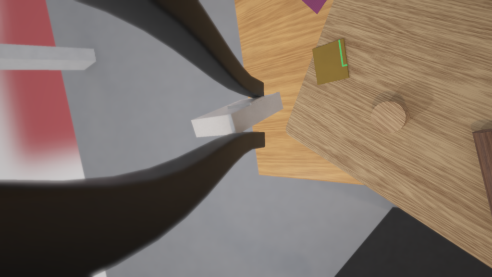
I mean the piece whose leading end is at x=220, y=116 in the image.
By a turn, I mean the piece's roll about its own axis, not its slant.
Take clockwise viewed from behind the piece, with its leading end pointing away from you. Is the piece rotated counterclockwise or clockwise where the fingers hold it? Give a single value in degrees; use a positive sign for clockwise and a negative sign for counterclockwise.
-19

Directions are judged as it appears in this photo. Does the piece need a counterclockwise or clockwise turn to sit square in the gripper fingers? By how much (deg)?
19 deg clockwise
